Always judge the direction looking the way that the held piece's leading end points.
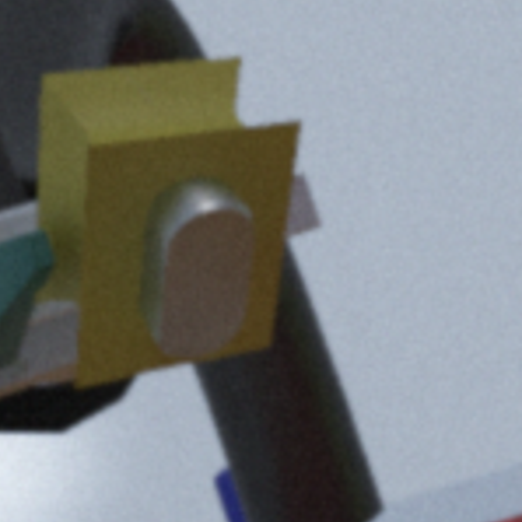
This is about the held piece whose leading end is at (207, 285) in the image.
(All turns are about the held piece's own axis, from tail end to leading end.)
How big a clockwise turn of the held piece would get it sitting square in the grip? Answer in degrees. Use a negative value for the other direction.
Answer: 11
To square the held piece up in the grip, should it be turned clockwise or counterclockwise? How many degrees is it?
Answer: clockwise, 11°
